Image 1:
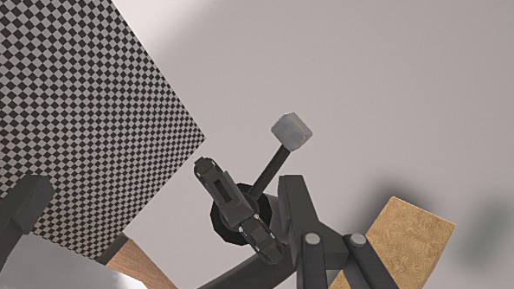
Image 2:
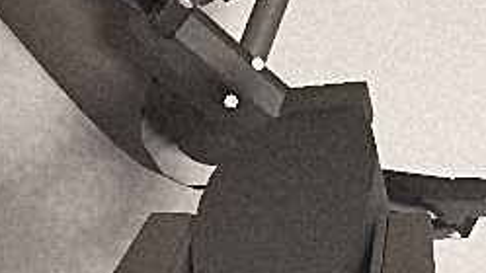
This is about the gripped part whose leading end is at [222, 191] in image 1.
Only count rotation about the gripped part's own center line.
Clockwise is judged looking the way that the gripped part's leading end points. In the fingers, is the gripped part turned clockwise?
no
